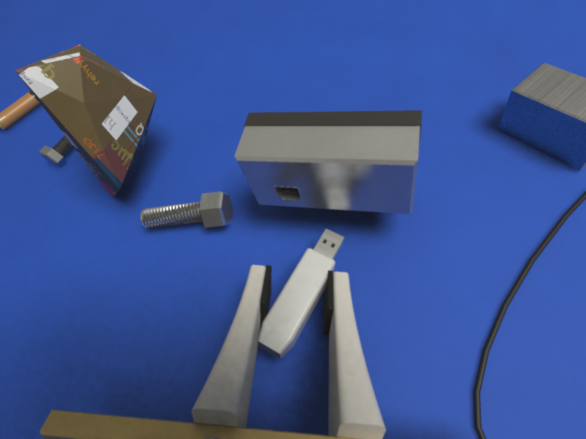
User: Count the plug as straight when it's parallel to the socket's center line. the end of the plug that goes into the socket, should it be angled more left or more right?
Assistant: left
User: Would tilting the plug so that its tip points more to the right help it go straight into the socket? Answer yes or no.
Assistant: no
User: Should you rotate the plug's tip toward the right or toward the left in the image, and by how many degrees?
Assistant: Toward the left, 18°
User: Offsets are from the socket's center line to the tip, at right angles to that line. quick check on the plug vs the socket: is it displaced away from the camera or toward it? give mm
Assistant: away from the camera, 15.8 mm
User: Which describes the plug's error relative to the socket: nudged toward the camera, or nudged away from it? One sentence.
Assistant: It's nudged away from the camera.
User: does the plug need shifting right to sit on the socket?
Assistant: no
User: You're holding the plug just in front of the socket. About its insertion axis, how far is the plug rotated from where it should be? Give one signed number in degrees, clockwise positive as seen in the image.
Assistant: +12°
